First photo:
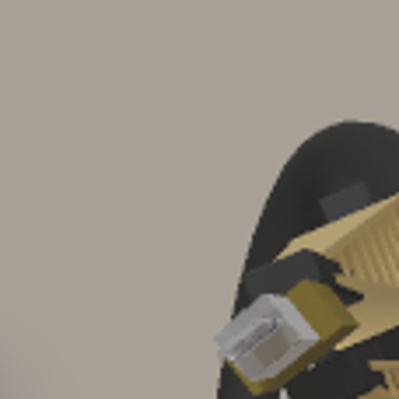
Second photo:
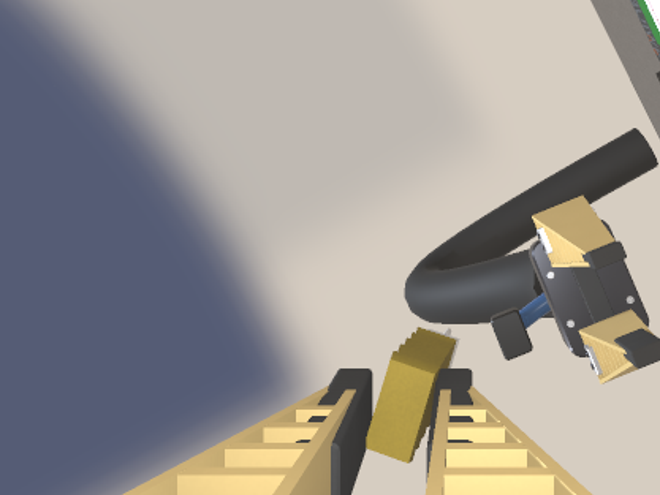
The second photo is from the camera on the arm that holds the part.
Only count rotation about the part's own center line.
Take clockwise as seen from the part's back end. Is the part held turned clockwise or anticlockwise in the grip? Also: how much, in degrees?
clockwise, 17°
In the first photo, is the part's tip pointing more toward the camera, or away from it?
toward
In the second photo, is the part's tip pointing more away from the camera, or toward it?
away
